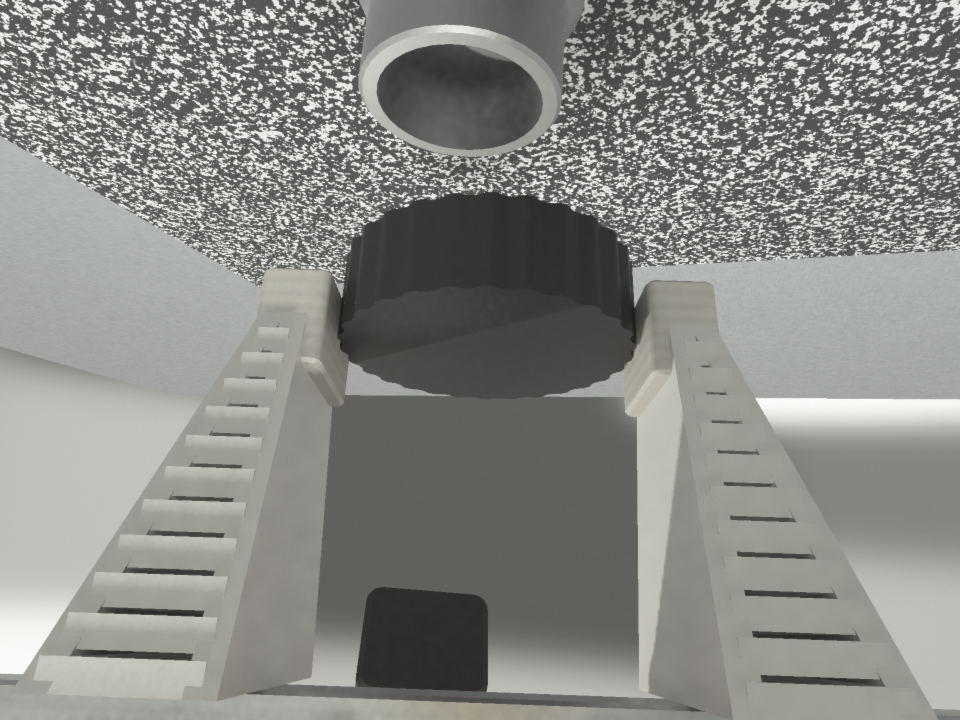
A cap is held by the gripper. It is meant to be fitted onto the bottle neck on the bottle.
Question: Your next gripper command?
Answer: Tilt the cap's rear end 6.9° further from the camera, pivoting on its leading end. Move the cap 7 mm to the left and 8 mm further from the camera. Then push it straight on.
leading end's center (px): (488, 275)
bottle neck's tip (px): (459, 103)
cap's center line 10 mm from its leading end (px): (487, 333)
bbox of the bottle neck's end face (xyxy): [362, 32, 557, 156]
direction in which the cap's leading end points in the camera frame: [0.03, -0.93, 0.36]
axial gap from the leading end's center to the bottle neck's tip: 36 mm
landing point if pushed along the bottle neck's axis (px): (503, 77)
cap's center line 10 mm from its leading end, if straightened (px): (484, 336)
